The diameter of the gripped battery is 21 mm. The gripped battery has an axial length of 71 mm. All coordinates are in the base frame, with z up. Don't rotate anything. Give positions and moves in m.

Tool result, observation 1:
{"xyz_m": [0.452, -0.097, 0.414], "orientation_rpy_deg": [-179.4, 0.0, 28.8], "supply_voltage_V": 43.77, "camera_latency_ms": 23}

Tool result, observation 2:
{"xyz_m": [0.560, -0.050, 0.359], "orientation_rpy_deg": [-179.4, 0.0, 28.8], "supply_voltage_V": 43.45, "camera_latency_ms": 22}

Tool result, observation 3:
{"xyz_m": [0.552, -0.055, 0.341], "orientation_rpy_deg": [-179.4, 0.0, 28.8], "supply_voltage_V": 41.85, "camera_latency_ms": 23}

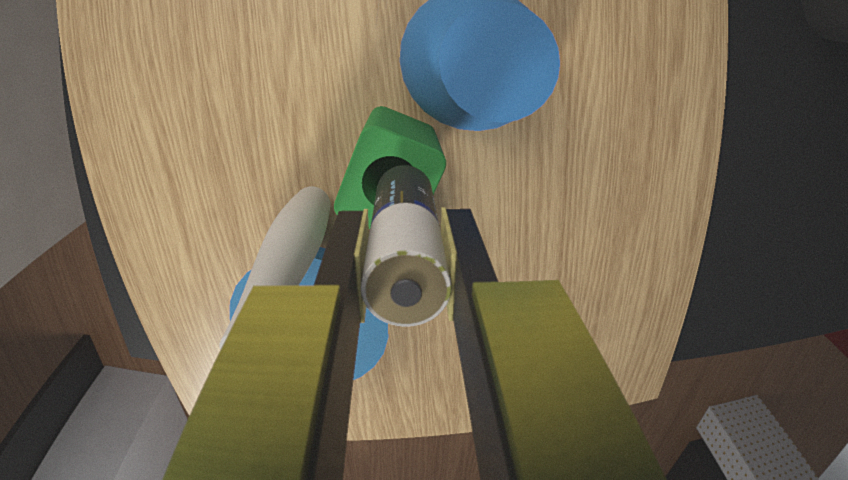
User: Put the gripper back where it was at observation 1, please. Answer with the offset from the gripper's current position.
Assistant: [-0.100, -0.042, 0.073]

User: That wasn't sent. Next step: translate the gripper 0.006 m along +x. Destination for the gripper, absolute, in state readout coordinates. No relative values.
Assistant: [0.558, -0.055, 0.341]
